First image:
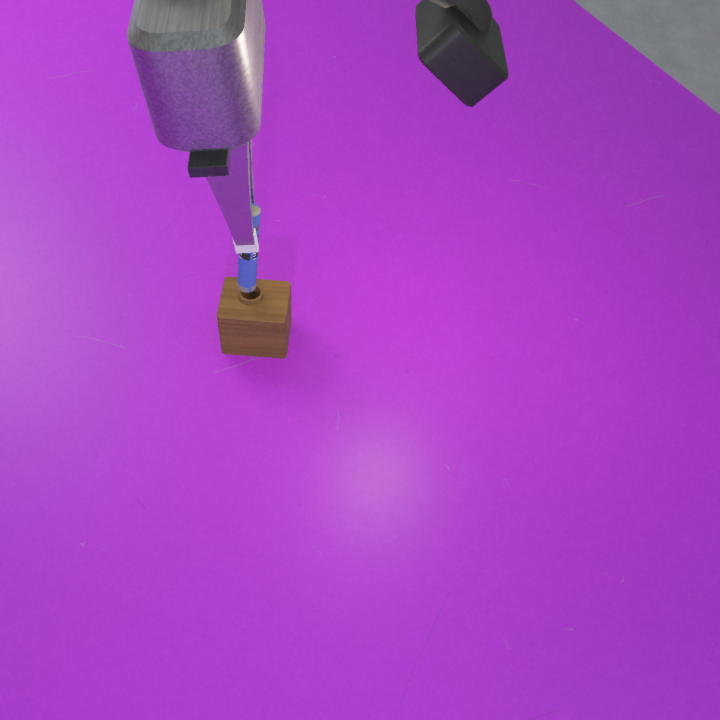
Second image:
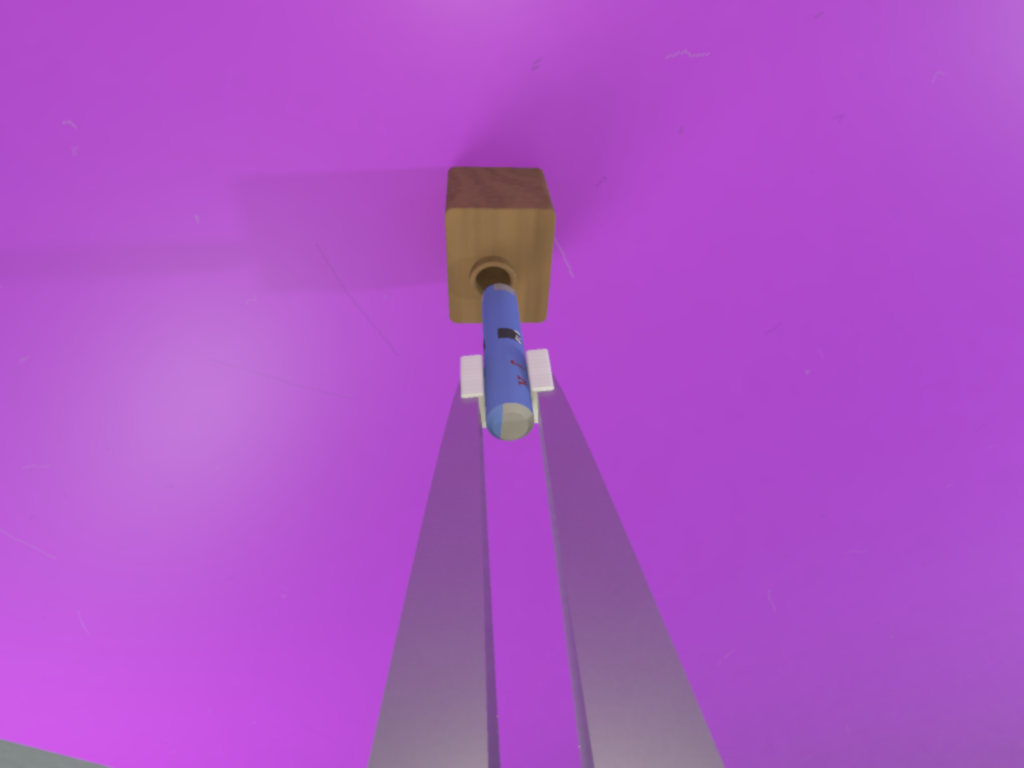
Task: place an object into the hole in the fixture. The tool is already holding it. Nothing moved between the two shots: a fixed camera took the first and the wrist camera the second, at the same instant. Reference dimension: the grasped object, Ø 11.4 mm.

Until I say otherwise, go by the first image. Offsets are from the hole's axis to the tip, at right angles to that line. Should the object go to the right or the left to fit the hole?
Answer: It should go to the right.
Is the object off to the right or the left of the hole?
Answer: It's off to the left.
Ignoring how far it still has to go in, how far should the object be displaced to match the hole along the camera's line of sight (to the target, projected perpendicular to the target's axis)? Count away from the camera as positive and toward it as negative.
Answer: +1.3 mm
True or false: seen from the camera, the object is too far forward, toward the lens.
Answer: True
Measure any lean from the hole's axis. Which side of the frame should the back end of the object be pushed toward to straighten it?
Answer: Left
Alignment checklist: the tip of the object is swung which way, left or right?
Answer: left
